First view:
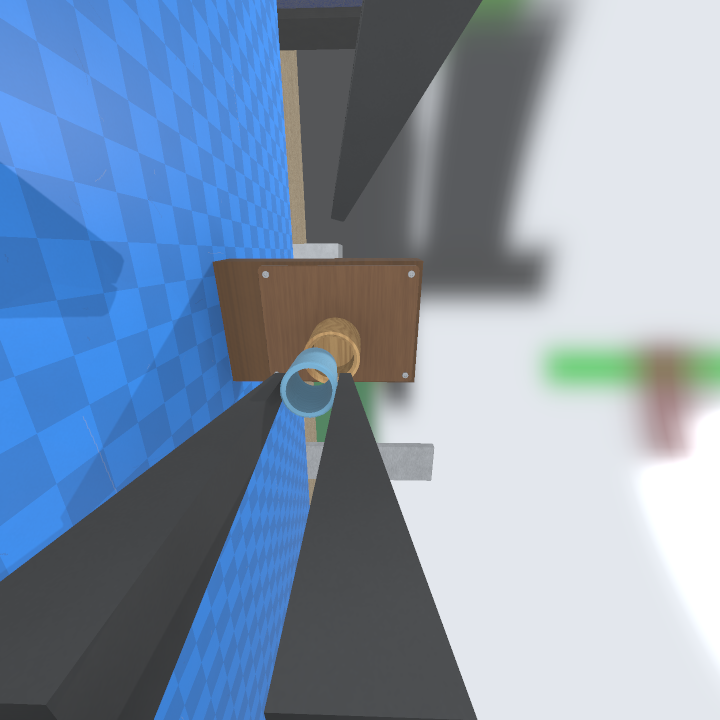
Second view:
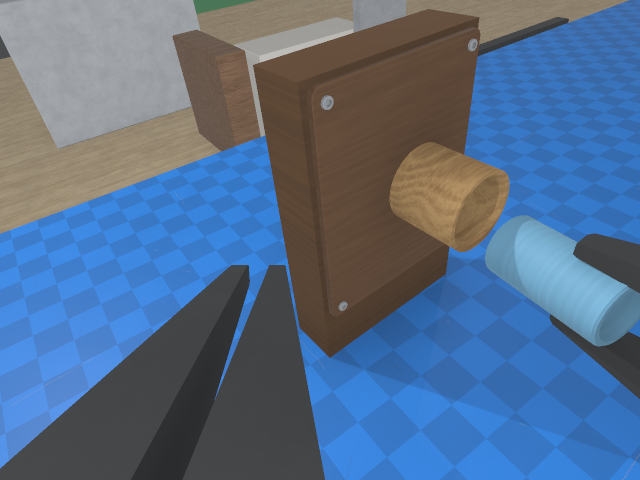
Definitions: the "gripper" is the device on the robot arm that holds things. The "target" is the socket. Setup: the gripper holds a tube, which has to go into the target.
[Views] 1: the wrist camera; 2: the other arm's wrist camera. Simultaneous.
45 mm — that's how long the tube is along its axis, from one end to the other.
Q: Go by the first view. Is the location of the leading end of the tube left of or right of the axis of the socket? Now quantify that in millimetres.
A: Left, 7 mm
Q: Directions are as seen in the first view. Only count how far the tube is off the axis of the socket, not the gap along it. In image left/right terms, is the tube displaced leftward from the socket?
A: Yes
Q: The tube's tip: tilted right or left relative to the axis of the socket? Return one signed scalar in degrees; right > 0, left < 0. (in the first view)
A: -1
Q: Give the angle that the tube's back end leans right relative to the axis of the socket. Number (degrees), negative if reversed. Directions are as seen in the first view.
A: 1
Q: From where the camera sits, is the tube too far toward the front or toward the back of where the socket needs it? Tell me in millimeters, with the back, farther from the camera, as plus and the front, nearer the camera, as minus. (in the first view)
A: +3 mm
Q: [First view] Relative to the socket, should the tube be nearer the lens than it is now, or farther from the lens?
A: Nearer
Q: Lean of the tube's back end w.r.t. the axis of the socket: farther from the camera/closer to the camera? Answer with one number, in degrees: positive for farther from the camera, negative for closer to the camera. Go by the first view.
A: -13
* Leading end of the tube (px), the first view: [315, 368]
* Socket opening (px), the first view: [331, 358]
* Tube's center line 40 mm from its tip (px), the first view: [310, 387]
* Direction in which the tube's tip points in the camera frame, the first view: [-0.07, -0.17, 0.98]
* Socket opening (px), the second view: [481, 212]
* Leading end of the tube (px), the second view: [510, 244]
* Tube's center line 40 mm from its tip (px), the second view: [607, 305]
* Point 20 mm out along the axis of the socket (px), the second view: [527, 235]
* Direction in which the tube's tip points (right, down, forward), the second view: [-0.42, -0.47, 0.78]
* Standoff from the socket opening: 15 mm
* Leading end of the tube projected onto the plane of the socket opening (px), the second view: [478, 228]
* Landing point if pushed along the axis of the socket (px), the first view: [318, 359]
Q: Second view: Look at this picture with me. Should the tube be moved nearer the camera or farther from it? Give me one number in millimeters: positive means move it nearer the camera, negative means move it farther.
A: +5 mm
